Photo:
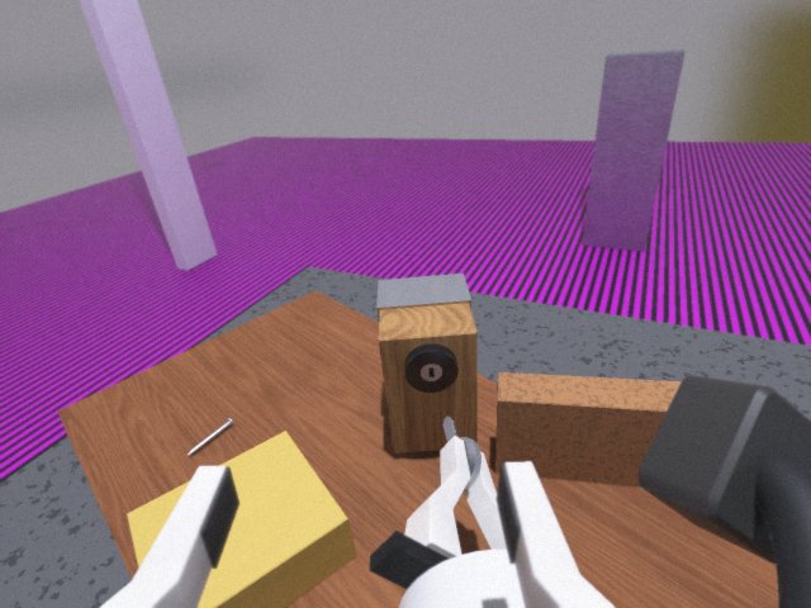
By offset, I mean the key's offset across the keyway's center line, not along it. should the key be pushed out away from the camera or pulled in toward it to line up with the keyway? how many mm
pulled in toward the camera, 10 mm
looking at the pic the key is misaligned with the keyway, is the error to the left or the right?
to the right
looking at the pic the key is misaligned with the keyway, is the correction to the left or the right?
to the left
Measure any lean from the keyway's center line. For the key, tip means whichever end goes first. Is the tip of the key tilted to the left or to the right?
The tip is tilted to the left.
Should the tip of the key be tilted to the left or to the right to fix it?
The tip should be tilted to the right.
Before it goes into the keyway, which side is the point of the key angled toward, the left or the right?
It's angled toward the left.
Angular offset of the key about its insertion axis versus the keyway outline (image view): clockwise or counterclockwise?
clockwise
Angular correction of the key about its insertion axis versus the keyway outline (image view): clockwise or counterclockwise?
counterclockwise
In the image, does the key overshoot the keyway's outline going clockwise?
Yes.
